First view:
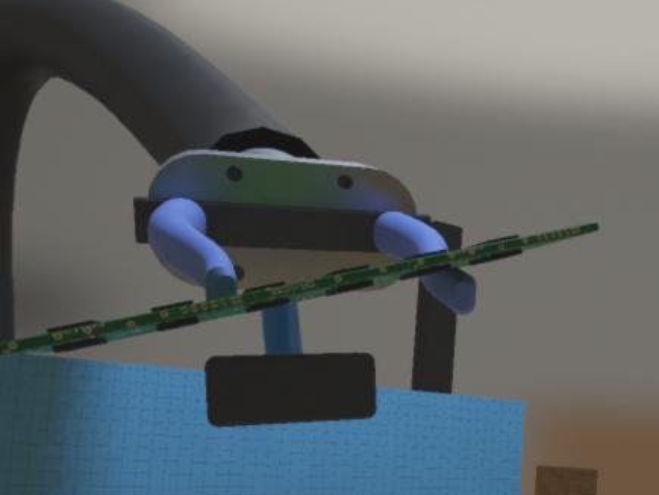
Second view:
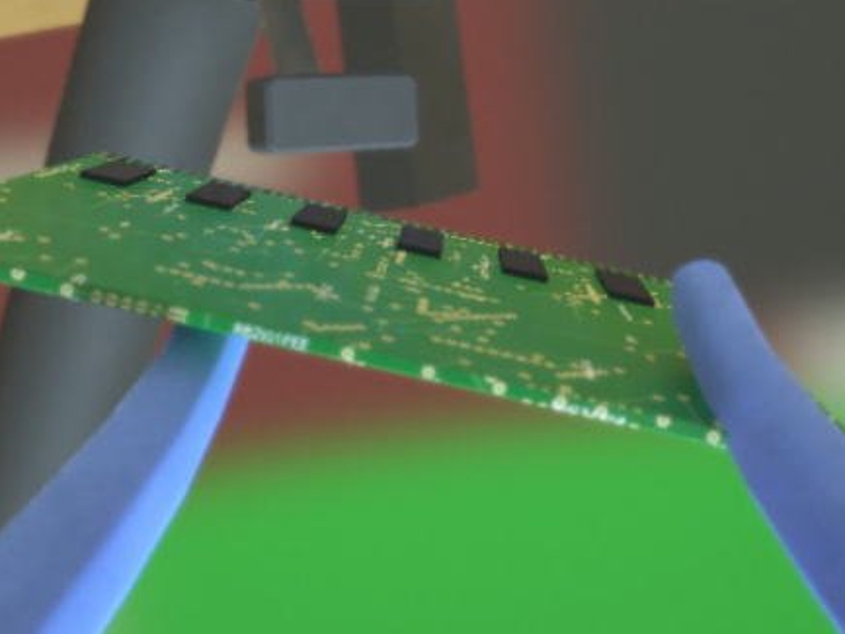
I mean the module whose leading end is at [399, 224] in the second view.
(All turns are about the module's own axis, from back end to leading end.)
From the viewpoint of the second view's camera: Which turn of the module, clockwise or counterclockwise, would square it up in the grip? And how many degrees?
counterclockwise, 13°

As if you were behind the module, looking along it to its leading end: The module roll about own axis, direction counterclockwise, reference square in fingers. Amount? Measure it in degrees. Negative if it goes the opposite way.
-13

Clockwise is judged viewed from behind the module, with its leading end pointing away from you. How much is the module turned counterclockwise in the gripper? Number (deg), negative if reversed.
-13
